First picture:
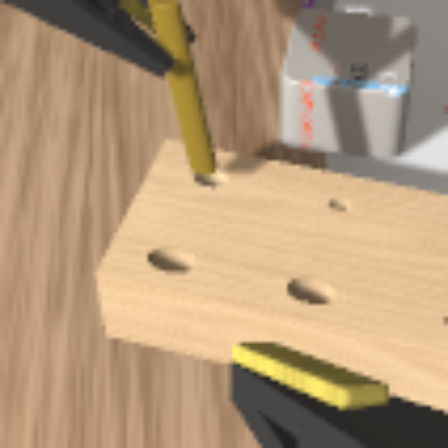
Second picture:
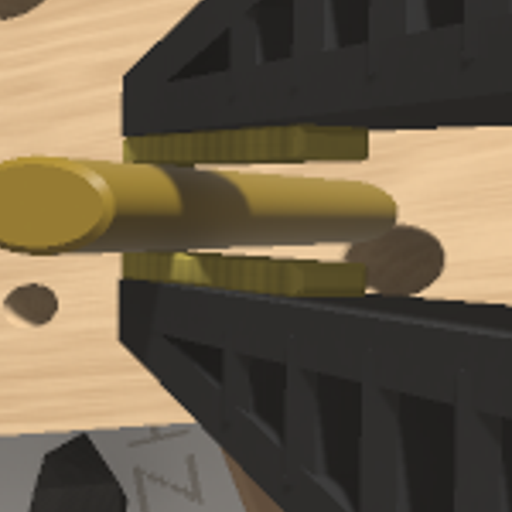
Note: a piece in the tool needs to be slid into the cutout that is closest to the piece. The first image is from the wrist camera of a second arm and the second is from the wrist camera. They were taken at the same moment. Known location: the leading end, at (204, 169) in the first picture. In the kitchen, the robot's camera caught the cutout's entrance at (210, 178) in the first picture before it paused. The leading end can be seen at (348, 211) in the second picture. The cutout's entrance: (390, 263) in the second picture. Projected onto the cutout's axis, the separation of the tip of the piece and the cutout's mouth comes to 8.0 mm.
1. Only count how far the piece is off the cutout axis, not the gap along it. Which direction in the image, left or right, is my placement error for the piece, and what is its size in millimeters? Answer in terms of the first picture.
Left, 1.7 mm
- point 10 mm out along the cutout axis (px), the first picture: (209, 155)
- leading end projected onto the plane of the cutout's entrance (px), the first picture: (205, 188)
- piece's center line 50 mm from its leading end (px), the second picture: (113, 207)

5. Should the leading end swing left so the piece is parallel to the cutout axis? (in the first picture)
yes

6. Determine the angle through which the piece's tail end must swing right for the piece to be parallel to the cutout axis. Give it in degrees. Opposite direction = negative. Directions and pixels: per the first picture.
8

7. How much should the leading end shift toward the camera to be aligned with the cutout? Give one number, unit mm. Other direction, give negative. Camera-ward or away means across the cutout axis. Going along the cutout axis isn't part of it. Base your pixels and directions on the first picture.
-4.2
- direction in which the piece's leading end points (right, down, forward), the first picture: [0.14, 0.78, 0.60]

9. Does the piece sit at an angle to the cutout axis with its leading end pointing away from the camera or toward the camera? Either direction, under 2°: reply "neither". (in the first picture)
toward

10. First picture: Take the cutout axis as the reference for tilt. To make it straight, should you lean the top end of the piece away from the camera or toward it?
toward
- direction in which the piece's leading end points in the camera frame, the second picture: [0.37, 0.01, 0.93]
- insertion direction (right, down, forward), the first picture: [-0.02, 0.73, 0.69]

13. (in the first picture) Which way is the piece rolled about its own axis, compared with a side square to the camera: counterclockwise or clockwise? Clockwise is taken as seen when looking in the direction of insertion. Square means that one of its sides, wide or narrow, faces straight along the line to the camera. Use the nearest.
clockwise
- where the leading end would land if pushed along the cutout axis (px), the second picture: (387, 215)
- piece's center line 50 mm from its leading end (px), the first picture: (171, 32)
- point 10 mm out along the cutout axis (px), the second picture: (341, 261)

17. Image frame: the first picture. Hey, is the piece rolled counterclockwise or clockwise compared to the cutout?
clockwise

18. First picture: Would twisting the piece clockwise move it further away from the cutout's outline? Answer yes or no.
Yes

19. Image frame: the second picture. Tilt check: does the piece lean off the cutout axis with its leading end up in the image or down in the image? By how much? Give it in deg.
up, 2°

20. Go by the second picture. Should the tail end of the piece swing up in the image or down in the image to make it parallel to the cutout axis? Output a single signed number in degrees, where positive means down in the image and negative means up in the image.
-2

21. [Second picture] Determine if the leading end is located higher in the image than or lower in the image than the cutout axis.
higher
